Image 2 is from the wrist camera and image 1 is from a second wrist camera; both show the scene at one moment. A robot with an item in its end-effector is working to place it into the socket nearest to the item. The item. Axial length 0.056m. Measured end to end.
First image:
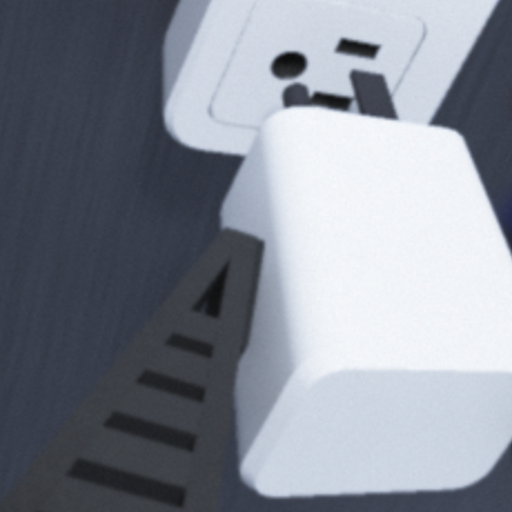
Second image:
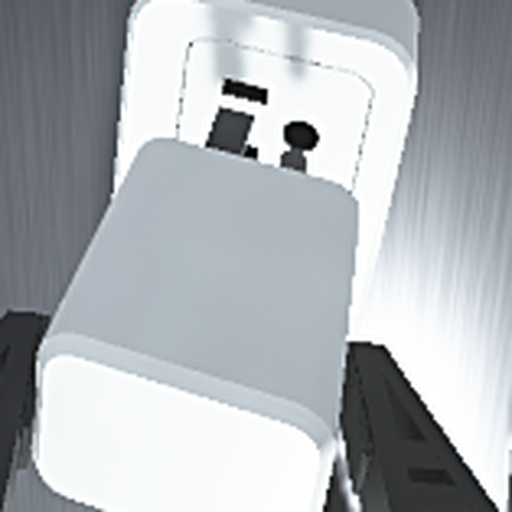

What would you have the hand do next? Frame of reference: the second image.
It's lined up and straight, so slide it straight in.
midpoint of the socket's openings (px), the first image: (319, 70)
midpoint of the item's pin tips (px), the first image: (325, 96)
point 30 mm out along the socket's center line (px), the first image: (351, 207)
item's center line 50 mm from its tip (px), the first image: (395, 384)
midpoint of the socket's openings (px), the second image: (268, 128)
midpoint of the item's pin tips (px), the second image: (261, 150)
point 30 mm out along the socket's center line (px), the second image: (232, 252)
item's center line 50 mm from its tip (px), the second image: (183, 417)
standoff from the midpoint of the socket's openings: 6.3 mm
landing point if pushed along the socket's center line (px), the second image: (267, 127)
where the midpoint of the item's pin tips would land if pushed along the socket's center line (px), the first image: (319, 71)
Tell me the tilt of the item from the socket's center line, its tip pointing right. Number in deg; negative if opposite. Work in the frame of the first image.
0
